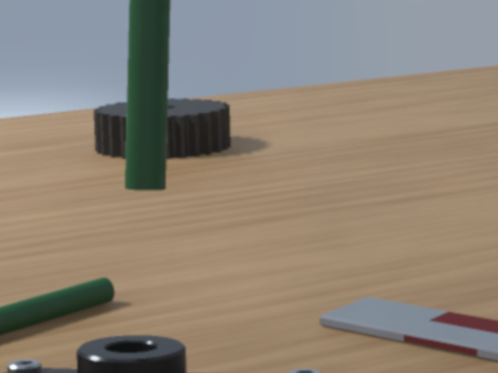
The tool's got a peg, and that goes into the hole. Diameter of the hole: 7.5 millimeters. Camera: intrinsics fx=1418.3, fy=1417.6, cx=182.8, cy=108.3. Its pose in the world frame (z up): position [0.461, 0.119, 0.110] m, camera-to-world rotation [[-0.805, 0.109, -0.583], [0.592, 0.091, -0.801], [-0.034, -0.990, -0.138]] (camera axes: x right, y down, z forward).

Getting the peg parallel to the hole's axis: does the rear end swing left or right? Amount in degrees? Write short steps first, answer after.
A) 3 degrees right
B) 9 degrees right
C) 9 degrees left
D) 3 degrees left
Tip at (145, 188)
20 mm back along its center line: (148, 47)
If it were straight, that would be at (142, 47)
The difference has a component of 6.4 px right
At about 7.12 px/mm, that's 6.4 / 7.12 = 0.9 mm
Its rear end leans asin(0.9 / 20) = 3° that way, so its tip points left
Answer: D
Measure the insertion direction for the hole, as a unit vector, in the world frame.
[0.06, 0.05, -1.00]
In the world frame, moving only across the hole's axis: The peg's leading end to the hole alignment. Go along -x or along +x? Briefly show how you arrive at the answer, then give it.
Move right ≈ -2.4 mm, along [-0.83, 0.56, -0.02]
Move farther from the camera ≈ 1.4 mm, along [-0.56, -0.83, -0.07]
x: -2.4 × -0.83 + 1.4 × -0.56 = 1.2 mm
Answer: +x
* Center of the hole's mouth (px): (131, 346)
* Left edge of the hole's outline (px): (105, 347)
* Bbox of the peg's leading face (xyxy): [124, 186, 165, 190]
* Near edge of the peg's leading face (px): (145, 190)
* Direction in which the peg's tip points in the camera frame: [-0.03, 1.00, 0.04]
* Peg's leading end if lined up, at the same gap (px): (127, 187)
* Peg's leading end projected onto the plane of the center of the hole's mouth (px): (148, 348)
